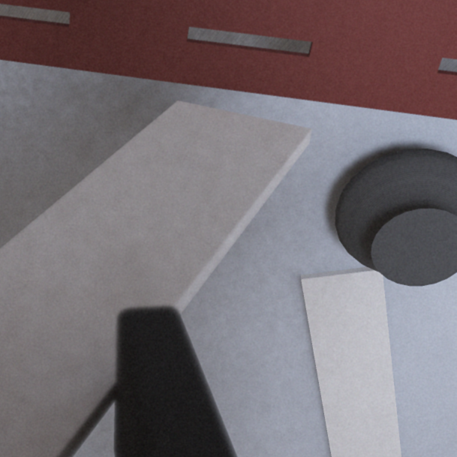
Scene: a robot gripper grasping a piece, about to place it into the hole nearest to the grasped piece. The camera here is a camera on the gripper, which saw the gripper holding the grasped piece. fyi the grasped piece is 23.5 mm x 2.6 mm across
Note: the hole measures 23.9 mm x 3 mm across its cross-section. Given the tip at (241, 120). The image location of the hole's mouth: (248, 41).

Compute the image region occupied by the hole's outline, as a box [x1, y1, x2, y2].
[186, 26, 312, 57]
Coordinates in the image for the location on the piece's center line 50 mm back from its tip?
(95, 271)
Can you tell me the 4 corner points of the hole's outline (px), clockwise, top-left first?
(188, 26), (312, 42), (309, 57), (186, 41)
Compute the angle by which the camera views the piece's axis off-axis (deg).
29.4°
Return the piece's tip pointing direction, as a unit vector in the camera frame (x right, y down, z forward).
[0.52, -0.50, 0.70]
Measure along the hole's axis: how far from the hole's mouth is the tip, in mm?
28.0 mm
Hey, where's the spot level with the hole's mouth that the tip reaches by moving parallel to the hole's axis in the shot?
(243, 62)
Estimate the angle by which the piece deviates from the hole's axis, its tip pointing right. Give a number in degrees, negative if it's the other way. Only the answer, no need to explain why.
19.6
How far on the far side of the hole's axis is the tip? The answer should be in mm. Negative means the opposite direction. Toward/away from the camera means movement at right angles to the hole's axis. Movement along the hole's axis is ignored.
4.2
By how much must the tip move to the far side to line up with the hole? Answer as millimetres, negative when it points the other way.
-4.2
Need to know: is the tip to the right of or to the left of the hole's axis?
Left
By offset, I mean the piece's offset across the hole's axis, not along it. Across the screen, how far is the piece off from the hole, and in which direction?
0.9 mm to the left
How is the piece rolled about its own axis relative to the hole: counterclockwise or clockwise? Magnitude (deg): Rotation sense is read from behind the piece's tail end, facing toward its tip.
Counterclockwise, 4.3°
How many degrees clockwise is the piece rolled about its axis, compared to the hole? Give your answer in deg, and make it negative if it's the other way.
-4.3
